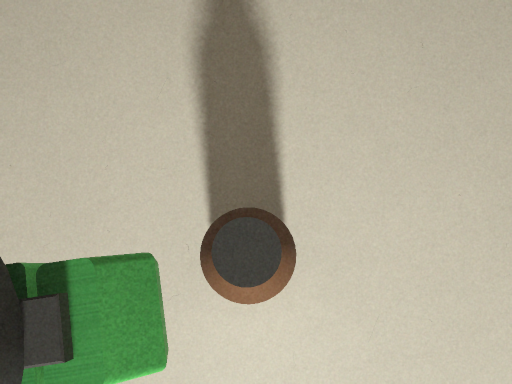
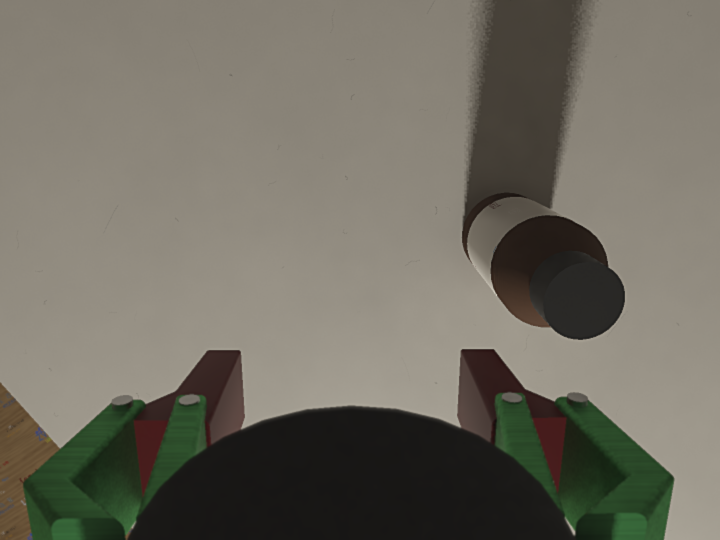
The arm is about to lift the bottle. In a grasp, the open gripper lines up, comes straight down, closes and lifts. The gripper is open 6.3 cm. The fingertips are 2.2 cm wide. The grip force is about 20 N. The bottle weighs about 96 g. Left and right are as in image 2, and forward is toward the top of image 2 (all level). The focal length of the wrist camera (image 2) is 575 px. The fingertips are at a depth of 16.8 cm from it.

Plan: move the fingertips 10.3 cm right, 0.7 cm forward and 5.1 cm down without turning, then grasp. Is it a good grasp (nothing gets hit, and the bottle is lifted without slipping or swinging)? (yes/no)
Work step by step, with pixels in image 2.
Open fingertips: (539, 303) and (705, 303)
Their height above the table: 8.6 cm
Way in: a finger hits the bottle at (547, 322).
Answer: no

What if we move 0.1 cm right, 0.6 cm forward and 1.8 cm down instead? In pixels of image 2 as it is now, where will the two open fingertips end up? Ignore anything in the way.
(254, 341) and (451, 340)

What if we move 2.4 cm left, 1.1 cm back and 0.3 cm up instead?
(159, 423) and (376, 422)

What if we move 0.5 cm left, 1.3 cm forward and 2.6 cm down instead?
(238, 313) and (430, 312)

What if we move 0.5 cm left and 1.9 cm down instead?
(239, 357) and (433, 356)

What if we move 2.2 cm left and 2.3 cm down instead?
(189, 353) and (381, 352)

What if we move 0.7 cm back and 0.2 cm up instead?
(243, 412) and (459, 411)

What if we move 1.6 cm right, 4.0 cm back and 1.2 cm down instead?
(305, 478) and (494, 476)

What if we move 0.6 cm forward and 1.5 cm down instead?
(251, 347) and (452, 346)
